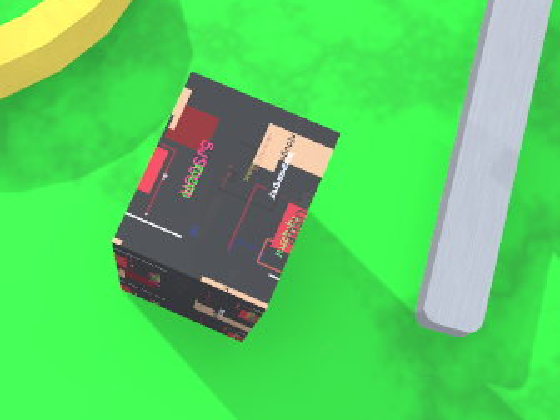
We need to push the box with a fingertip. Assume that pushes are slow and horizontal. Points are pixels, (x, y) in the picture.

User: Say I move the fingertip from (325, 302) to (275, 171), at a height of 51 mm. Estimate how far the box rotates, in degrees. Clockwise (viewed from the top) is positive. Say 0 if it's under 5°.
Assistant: -25
